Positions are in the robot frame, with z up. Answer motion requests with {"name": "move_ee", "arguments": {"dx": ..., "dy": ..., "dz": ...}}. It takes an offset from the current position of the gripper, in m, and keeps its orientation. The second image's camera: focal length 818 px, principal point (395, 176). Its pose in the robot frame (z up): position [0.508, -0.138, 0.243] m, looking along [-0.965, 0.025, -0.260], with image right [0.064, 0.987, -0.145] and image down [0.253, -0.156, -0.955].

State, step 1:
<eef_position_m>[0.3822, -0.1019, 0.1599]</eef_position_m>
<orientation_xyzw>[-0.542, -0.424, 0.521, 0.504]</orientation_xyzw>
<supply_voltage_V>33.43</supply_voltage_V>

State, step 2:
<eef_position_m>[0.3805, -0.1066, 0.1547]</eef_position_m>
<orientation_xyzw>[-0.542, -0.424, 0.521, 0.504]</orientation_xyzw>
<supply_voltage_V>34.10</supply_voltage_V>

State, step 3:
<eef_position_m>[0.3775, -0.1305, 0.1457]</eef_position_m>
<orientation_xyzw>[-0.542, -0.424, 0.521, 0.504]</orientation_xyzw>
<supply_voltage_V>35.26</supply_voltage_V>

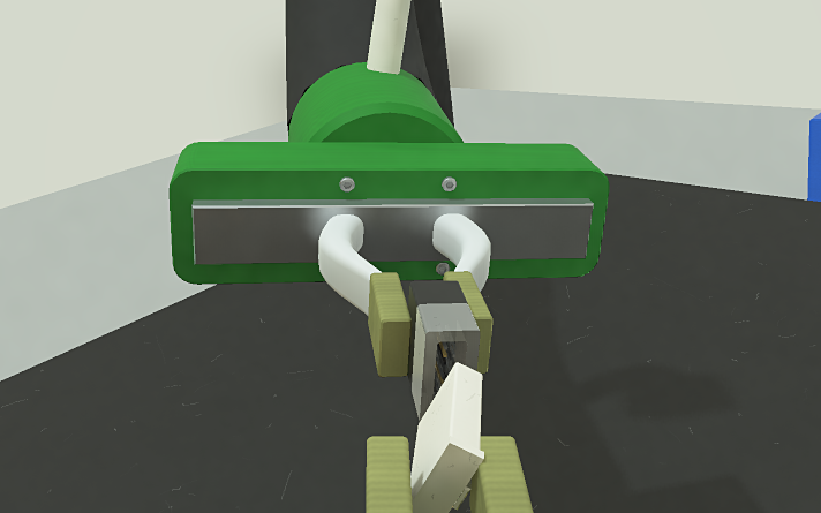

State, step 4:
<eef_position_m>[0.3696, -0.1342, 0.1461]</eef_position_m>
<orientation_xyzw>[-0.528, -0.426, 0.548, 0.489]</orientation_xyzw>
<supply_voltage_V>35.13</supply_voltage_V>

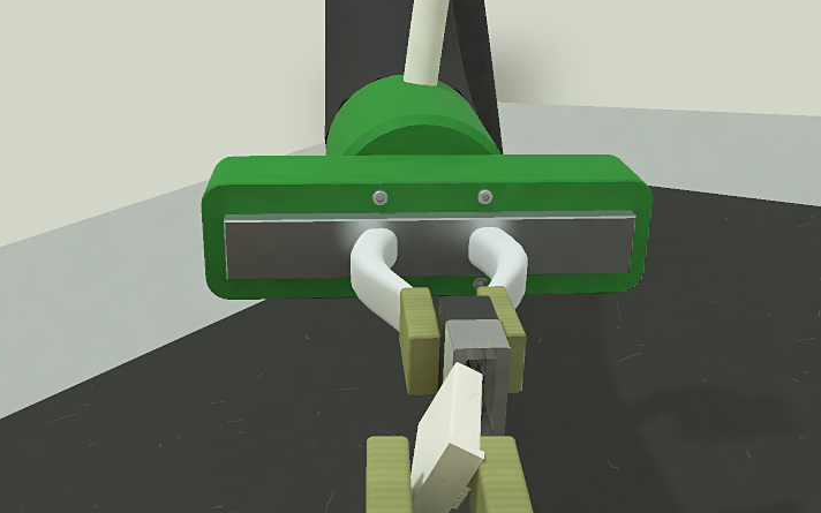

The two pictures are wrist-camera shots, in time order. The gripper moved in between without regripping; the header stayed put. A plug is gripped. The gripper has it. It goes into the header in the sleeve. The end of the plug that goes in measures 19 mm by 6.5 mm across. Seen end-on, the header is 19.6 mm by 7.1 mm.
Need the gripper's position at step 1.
[0.3822, -0.1019, 0.1599]
